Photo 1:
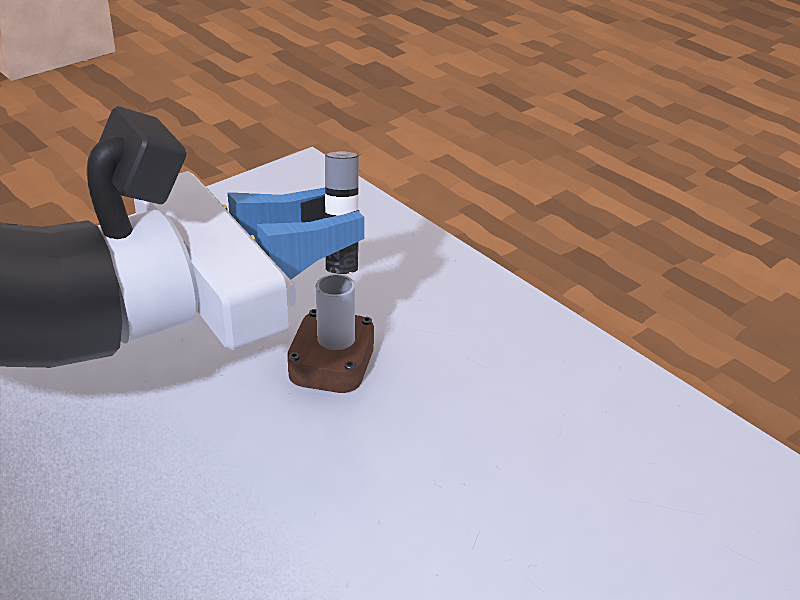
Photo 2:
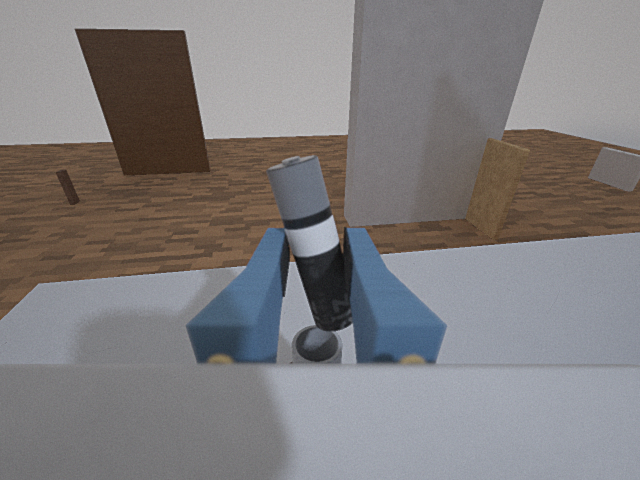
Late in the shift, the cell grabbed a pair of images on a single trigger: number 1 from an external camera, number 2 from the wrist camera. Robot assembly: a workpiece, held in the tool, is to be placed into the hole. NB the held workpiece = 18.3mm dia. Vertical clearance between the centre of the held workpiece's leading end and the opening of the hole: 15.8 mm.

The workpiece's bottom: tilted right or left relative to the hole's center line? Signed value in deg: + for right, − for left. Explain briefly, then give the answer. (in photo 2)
Bottom at [336, 317]
50 mm back along its center line: [303, 204]
If it were straight, that would be at [341, 206]
The difference has a component of 38.5 px left
At about 2.9 px/mm, that's 38.5 / 2.9 = 13.3 mm
Its rear end leans asin(13.3 / 50) = 15° that way, so its bottom points right
Answer: 15
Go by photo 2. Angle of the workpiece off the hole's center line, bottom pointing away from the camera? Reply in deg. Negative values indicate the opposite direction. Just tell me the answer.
-9
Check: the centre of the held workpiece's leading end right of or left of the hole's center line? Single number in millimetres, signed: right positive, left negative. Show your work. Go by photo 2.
Bottom at [336, 317], hole at [317, 343]
Gap along the axis ≈ 15.8 mm
Pushed straight in, it lands at [335, 343]
Its miss has a component of 18.1 px right
Scale that way ≈ 2.26 px/mm
Offset = 18.1 / 2.26 = 8.0 mm
Answer: 8.0
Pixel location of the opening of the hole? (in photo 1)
[335, 284]
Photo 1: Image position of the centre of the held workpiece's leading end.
[341, 269]
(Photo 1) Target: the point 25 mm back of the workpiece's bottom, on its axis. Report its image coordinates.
[341, 226]
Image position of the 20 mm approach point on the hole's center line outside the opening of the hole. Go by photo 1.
[334, 256]
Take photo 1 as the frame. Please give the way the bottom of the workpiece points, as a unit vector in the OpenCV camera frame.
[-0.02, 0.94, 0.33]
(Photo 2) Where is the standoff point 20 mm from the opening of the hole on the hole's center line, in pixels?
[317, 309]
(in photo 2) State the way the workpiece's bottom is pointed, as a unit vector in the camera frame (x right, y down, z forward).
[0.26, 0.90, 0.35]
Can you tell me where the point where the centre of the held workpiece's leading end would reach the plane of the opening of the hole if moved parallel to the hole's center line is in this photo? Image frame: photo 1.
[342, 292]
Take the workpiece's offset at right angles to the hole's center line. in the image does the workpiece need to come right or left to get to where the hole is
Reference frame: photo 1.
left
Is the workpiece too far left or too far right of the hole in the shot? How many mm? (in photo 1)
Right, 3.8 mm
